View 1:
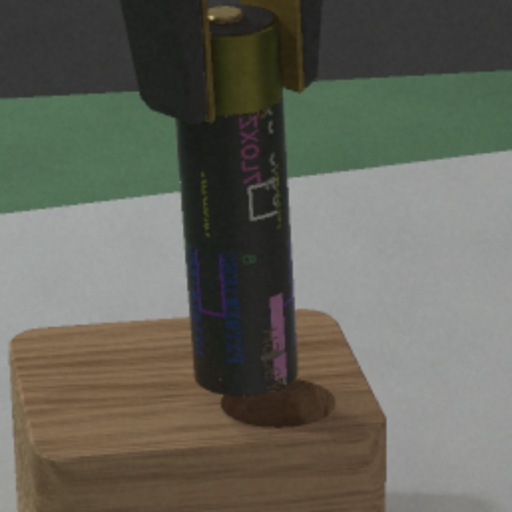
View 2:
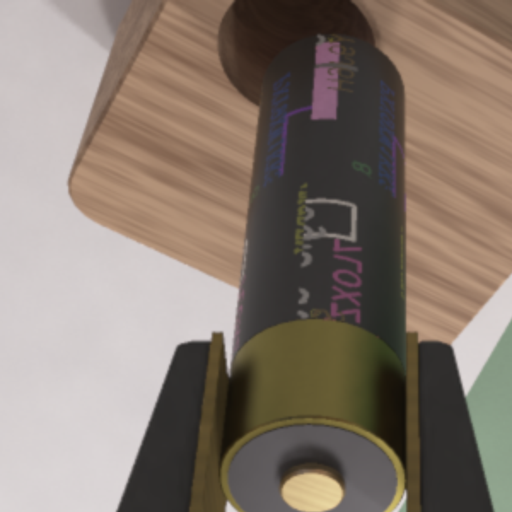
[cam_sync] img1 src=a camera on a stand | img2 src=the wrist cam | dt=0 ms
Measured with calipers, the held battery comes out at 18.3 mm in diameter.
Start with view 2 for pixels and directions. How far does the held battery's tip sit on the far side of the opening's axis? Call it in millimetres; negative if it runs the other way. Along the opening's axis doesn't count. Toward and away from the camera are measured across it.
1.8
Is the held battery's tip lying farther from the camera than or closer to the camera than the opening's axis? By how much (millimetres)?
Farther, 1.8 mm
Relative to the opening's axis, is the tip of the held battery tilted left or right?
Left
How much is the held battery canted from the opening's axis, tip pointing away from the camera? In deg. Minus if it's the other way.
-1
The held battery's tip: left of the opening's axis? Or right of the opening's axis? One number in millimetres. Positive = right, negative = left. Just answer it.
5.4
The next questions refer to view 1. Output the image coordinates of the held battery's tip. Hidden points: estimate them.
(246, 375)
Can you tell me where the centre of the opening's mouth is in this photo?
(278, 402)
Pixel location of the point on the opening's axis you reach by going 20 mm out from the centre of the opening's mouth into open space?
(277, 299)
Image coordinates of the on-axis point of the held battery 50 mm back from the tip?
(229, 105)
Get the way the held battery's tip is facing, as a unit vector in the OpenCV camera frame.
[0.01, 0.89, 0.46]
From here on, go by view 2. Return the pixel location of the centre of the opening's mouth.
(296, 50)
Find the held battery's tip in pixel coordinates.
(333, 94)
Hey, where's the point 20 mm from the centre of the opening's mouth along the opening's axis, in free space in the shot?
(281, 139)
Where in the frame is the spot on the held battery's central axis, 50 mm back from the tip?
(318, 373)
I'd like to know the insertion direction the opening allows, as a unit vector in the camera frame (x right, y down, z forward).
[0.04, -0.70, 0.71]
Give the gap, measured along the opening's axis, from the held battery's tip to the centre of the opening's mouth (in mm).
6.0 mm
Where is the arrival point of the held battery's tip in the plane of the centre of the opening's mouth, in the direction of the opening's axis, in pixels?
(336, 69)
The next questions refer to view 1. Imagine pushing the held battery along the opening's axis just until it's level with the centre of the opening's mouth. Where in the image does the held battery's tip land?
(246, 405)
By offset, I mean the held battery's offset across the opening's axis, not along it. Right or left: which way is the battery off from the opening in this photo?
It's off to the left.
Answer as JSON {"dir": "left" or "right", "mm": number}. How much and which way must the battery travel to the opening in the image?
{"dir": "right", "mm": 5.6}
